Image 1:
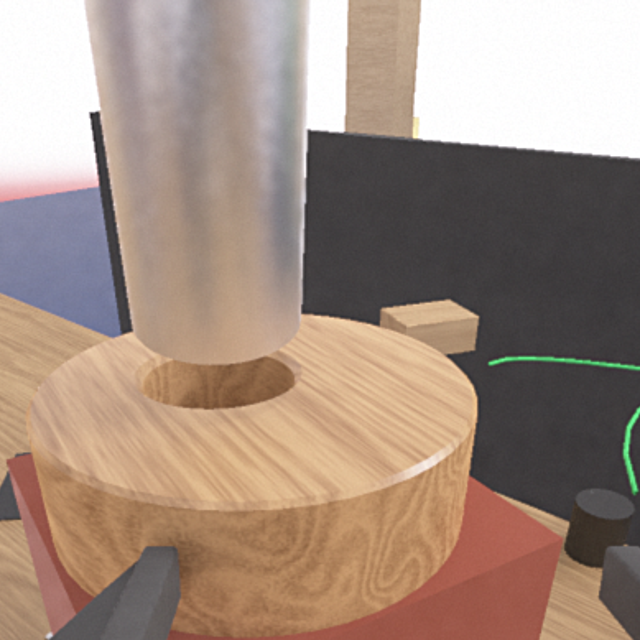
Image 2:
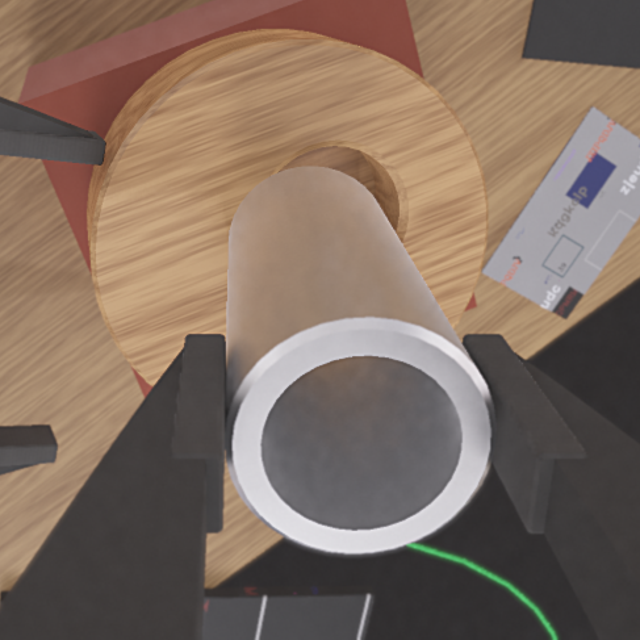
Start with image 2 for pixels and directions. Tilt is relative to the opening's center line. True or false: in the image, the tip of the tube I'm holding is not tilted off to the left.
True

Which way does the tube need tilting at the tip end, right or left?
Left

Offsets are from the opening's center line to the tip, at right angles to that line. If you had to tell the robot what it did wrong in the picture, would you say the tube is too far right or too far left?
I'd say it's too far left.

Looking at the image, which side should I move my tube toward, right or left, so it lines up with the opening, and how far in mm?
Right, 12.0 mm

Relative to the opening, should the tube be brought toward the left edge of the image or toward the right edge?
It should be brought toward the right edge.
